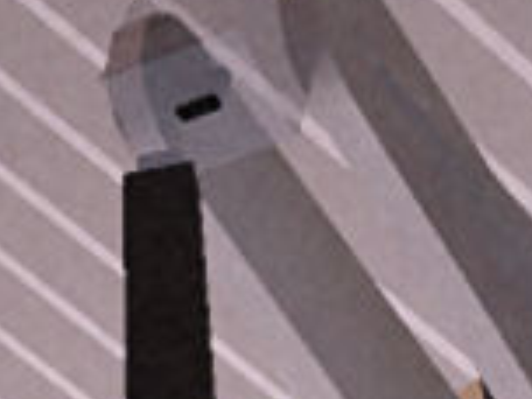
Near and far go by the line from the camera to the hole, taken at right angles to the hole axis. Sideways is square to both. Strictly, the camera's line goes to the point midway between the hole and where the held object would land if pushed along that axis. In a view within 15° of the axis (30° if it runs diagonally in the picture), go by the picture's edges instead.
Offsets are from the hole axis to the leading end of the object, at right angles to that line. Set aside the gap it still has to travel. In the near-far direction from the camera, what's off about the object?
It's too far from the camera.
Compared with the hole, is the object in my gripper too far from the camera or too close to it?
It's too far from the camera.
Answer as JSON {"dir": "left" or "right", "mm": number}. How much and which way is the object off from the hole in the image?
{"dir": "left", "mm": 1.7}
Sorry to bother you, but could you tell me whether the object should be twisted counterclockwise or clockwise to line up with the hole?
Counterclockwise
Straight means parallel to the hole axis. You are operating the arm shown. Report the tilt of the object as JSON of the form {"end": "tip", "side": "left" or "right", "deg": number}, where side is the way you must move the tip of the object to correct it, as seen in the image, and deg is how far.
{"end": "tip", "side": "right", "deg": 10}
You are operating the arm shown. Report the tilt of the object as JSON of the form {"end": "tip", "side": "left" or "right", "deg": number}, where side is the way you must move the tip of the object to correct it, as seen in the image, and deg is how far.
{"end": "tip", "side": "right", "deg": 10}
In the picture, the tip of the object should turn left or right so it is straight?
right
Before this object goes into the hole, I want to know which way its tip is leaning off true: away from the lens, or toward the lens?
Away from the lens
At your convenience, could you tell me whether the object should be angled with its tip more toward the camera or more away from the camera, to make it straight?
Toward
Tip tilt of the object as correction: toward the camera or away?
As correction, the tip should be tilted 11° toward the camera.
